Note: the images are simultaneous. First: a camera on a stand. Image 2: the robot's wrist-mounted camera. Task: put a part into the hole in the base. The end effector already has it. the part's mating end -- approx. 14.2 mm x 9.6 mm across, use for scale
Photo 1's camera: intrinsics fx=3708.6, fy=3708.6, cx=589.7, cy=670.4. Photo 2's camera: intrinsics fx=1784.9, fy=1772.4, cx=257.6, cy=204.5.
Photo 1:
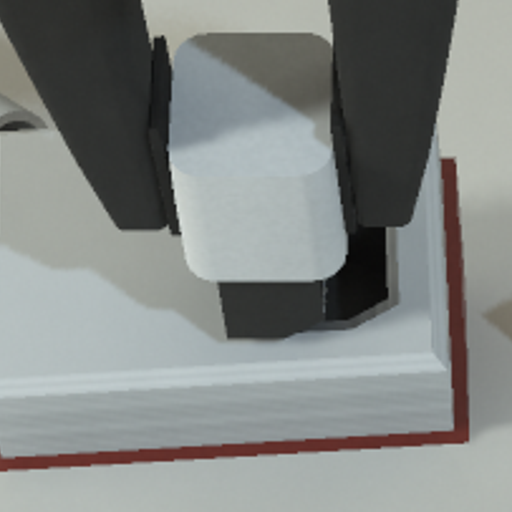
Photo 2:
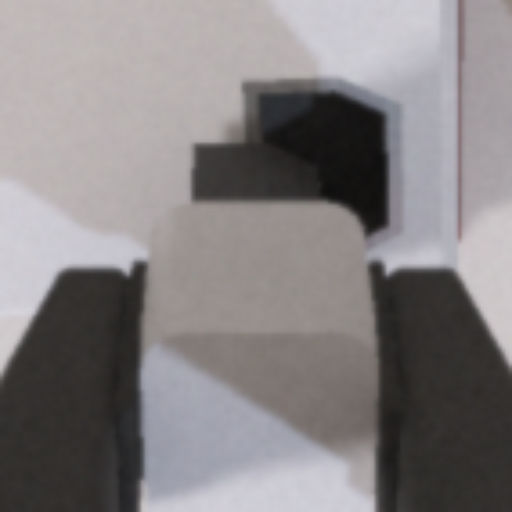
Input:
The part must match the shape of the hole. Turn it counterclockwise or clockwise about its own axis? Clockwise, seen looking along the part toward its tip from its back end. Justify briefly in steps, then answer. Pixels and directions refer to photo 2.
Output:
Across its tip, its midline runs from (194, 221) to (315, 220)
Matched to the hole, that would run from (194, 224) to (315, 217)
So it's rolled about 3° clockwise
Final answer: Counterclockwise
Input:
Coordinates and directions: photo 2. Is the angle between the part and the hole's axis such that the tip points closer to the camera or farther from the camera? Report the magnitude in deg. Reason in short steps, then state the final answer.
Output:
If it were straight, the part would be seen about 30° from end-on
It's seen about 29° from end-on
Its back end leans 30 - 29 = 1° closer to the camera, so its tip points farther from the camera
Final answer: 1° farther
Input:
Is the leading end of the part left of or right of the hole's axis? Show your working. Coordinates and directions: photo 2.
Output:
Tip at (255, 221), hole at (325, 173)
Gap along the axis ≈ 1.7 mm
Pushed straight in, it lands at (255, 210)
Its miss has a component of 71.2 px left
Scale that way ≈ 12.5 px/mm
Offset = 71.2 / 12.5 = 5.7 mm
Final answer: Left
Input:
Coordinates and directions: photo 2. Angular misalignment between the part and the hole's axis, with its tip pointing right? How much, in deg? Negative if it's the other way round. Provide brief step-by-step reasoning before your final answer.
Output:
Tip at (255, 221)
20 mm back along its center line: (258, 359)
If it were straight, that would be at (254, 362)
The difference has a component of 3.8 px right
At about 14.31 px/mm, that's 3.8 / 14.31 = 0.3 mm
Its back end leans asin(0.3 / 20) = 1° that way, so its tip points left
Final answer: -1
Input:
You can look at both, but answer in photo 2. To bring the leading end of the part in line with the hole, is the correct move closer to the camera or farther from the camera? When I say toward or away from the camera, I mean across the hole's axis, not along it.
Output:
Closer
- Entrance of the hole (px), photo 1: (336, 259)
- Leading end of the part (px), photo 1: (278, 280)
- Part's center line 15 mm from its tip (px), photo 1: (265, 192)
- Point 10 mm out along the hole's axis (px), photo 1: (328, 202)
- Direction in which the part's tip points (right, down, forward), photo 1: [0.01, 0.47, 0.88]
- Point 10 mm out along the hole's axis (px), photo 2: (329, 236)
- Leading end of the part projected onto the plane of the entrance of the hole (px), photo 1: (280, 289)
